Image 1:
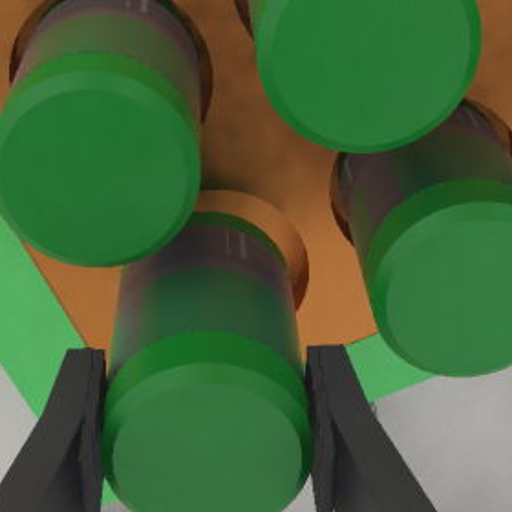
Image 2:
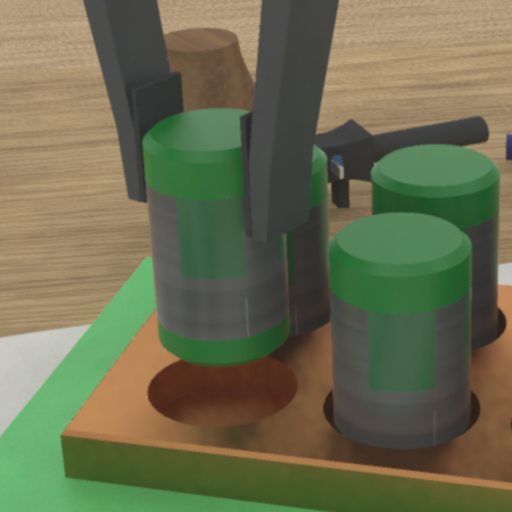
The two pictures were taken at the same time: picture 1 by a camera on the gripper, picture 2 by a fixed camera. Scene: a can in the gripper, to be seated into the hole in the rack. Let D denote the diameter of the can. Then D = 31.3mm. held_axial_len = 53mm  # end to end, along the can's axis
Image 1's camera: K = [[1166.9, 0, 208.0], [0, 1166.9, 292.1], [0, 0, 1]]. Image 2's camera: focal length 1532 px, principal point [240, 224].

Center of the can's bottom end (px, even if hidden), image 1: [204, 283]
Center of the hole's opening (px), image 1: [216, 274]
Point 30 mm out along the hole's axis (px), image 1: [218, 358]
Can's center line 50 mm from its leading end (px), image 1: [207, 447]
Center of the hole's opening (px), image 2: [222, 387]
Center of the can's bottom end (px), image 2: [224, 338]
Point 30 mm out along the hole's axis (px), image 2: [215, 274]
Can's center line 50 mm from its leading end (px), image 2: [212, 142]
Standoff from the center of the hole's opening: 10.7 mm
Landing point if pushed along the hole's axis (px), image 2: [227, 377]
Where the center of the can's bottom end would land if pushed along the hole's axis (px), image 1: [204, 256]
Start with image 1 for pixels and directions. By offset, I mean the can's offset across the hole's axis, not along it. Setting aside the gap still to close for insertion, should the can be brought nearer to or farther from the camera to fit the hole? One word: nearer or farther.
farther
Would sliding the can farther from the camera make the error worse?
No
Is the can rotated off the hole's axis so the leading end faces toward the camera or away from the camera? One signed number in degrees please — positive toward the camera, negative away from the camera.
0
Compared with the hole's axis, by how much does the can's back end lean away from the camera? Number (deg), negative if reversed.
0
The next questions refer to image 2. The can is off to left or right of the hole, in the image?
Right
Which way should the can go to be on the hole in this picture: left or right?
left
